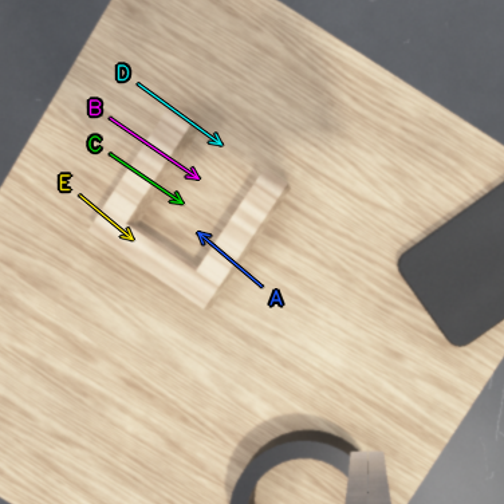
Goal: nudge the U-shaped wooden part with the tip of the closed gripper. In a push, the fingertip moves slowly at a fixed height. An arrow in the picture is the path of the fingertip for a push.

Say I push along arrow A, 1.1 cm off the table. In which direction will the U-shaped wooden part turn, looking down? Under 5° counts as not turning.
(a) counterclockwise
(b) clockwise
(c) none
c
